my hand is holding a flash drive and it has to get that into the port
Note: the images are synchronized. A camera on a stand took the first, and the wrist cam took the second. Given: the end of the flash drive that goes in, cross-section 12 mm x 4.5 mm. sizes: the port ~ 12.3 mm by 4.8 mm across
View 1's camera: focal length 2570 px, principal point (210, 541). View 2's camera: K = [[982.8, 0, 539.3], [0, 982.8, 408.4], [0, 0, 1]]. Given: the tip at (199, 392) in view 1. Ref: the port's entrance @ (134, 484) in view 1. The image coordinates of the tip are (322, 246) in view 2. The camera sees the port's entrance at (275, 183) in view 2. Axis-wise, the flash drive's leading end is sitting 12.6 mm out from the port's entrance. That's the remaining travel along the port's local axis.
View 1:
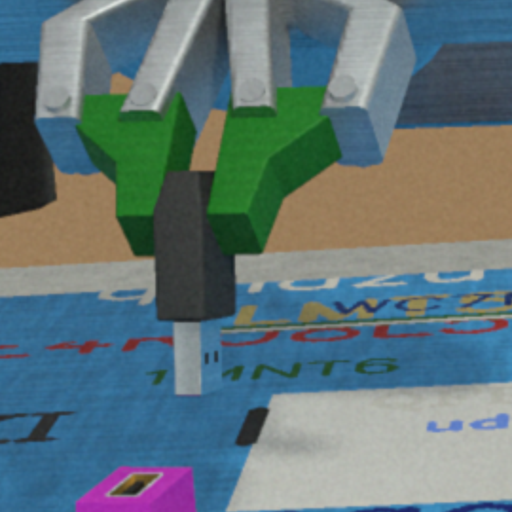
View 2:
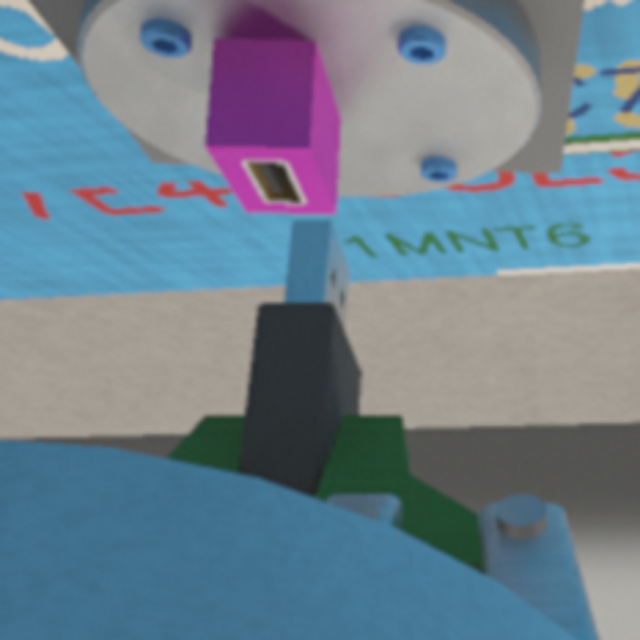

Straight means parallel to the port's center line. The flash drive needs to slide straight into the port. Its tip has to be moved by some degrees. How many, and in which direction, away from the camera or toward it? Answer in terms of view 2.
9.9 degrees, toward the camera.
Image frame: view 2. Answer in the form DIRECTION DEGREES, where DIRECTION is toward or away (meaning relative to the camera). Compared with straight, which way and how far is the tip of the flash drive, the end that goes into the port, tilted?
away 9.9
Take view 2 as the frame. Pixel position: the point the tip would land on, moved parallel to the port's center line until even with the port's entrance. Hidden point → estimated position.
(327, 147)
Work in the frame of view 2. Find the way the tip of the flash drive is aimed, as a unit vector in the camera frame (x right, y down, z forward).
[0.00, -0.93, 0.37]
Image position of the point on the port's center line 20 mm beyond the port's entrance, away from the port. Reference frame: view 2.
(266, 329)
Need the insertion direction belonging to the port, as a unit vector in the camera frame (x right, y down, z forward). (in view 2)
[0.01, -0.98, 0.20]
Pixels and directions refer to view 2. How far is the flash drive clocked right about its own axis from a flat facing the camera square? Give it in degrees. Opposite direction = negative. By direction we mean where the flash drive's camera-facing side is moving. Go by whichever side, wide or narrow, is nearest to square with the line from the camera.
-14.3
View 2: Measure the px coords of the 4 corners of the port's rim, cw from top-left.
(245, 161), (283, 162), (303, 202), (268, 201)
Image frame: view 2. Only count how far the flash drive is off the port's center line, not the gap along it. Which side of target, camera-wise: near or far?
Near.
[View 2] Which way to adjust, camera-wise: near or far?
Far.
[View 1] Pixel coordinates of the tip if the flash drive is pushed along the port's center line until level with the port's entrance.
(205, 467)
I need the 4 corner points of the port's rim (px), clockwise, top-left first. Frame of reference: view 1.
(107, 495), (134, 473), (161, 474), (135, 496)
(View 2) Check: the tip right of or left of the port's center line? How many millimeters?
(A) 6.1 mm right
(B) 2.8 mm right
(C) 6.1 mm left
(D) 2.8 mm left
A
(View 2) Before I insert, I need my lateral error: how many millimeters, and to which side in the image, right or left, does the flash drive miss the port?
6.1 mm, right
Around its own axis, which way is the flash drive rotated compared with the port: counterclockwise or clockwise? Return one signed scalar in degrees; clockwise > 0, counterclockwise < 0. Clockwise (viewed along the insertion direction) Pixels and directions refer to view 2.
-2.3
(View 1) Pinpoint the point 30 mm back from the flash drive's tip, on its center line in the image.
(194, 206)
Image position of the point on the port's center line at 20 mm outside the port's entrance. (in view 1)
(123, 364)
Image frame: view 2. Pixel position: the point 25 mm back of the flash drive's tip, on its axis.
(303, 444)
